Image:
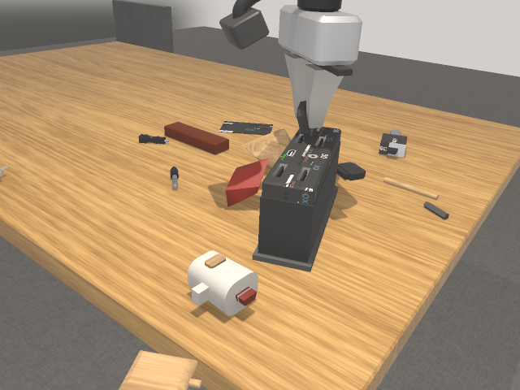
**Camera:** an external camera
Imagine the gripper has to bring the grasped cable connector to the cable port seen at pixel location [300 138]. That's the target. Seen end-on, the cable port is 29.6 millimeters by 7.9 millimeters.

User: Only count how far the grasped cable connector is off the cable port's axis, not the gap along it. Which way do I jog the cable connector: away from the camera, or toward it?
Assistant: toward
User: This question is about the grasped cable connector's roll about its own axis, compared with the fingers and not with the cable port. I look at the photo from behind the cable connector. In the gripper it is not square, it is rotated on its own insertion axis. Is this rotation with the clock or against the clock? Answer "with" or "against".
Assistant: with
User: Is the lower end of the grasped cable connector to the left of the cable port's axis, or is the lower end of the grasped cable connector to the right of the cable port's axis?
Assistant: right
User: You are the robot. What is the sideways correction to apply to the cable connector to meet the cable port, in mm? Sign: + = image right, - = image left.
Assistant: -9.0 mm
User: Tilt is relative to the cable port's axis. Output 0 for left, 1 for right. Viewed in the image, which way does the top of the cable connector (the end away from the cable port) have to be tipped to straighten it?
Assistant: 1
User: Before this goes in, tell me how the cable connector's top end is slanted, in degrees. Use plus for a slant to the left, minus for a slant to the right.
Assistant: +18°
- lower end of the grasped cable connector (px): (309,133)
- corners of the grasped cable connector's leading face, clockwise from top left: (307,128), (313,127), (310,137), (304,139)
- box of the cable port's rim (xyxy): [293, 133, 306, 143]
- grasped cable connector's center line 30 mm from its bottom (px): (302,108)
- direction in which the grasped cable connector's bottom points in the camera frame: [0.28, 0.85, 0.45]
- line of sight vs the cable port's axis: 69 degrees
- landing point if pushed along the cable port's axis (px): (308,135)
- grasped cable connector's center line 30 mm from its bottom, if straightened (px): (311,107)
